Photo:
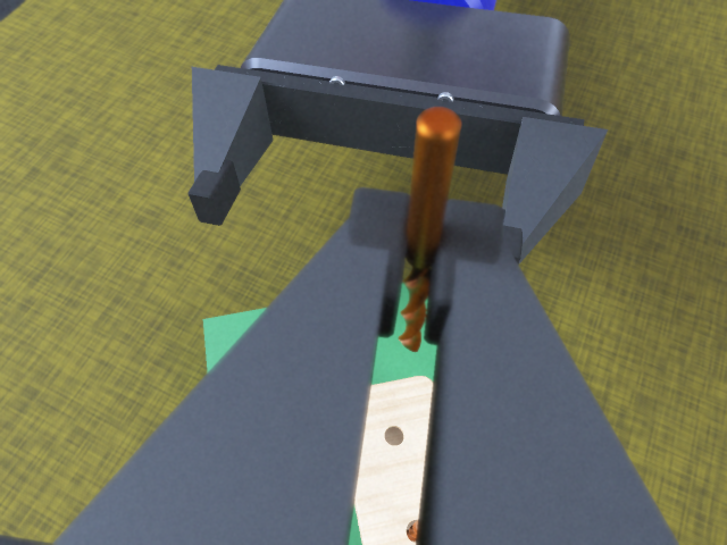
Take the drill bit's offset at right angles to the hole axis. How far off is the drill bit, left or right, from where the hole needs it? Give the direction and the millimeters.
2 mm left
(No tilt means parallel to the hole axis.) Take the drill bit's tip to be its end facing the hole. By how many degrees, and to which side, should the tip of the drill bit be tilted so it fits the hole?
2° to the left
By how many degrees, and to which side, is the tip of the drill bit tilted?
2° to the right
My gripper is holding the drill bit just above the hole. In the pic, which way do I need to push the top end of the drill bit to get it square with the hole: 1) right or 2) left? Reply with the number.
1
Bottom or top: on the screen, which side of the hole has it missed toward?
bottom
